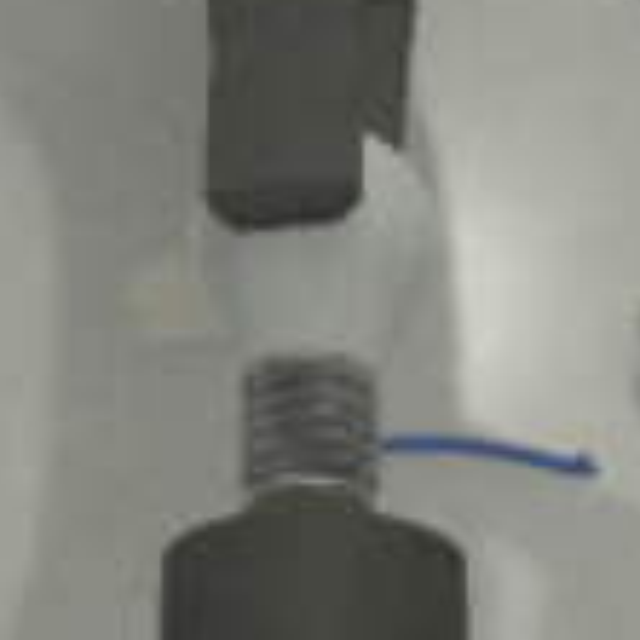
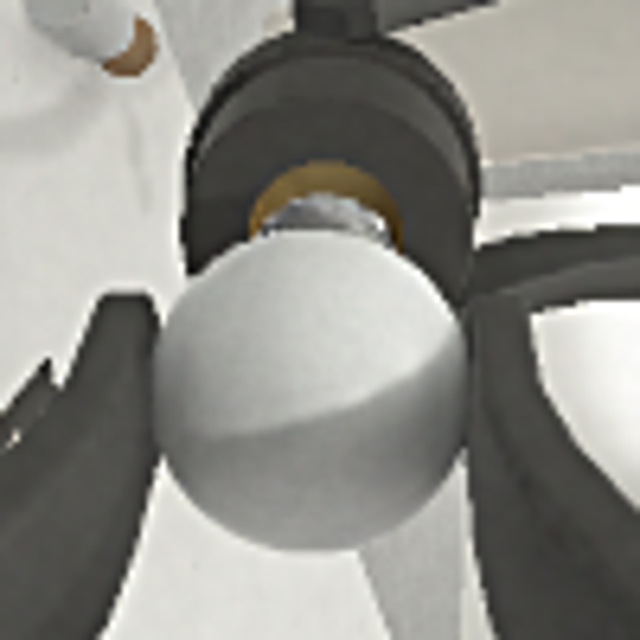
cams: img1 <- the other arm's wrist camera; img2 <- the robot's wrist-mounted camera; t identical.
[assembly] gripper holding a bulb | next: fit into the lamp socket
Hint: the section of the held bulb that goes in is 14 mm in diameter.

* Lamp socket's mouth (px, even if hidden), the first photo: [314, 562]
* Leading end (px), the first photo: [309, 512]
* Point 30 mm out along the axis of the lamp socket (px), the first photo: [318, 285]
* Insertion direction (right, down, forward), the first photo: [0.00, 0.97, -0.24]
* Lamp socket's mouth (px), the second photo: [326, 237]
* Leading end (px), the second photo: [324, 260]
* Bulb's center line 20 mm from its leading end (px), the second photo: [315, 343]
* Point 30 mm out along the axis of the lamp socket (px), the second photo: [314, 360]
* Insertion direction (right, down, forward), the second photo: [-0.02, -0.39, 0.92]
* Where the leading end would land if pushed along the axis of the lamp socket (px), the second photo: [326, 242]
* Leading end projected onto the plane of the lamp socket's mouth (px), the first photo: [308, 562]
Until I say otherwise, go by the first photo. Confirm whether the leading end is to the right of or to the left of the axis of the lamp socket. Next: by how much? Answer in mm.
0.6 mm left
